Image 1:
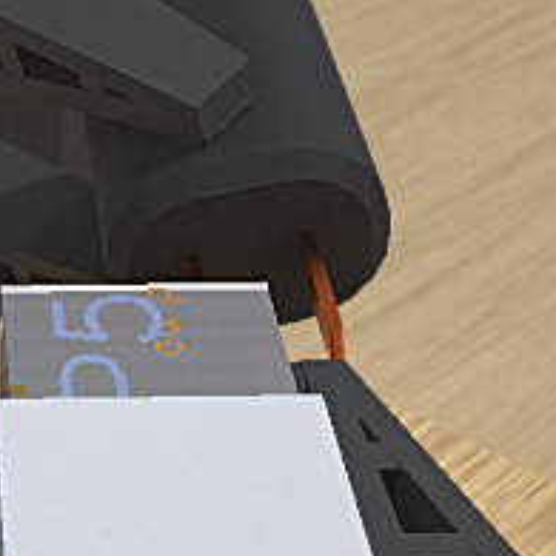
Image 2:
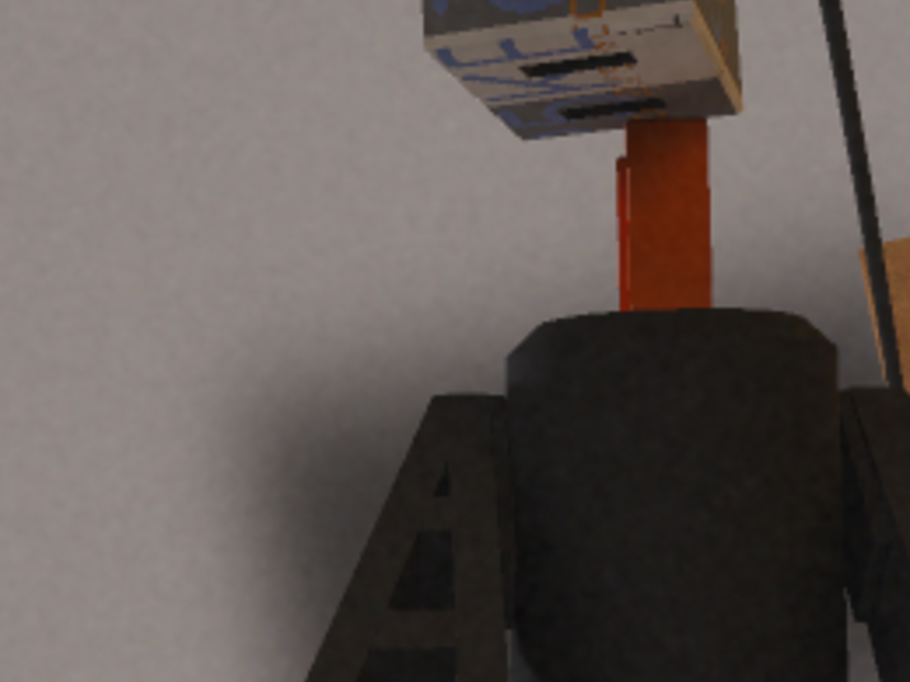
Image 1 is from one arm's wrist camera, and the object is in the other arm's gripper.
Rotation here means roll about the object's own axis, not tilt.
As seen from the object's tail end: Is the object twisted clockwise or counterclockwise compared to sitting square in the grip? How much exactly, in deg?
Counterclockwise, 3 degrees
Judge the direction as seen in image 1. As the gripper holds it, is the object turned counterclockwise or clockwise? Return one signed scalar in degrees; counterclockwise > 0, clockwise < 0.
-3
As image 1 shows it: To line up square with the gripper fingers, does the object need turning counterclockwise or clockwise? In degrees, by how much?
Counterclockwise, 3 degrees
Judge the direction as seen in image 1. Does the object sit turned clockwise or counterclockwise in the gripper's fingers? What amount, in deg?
Clockwise, 3 degrees
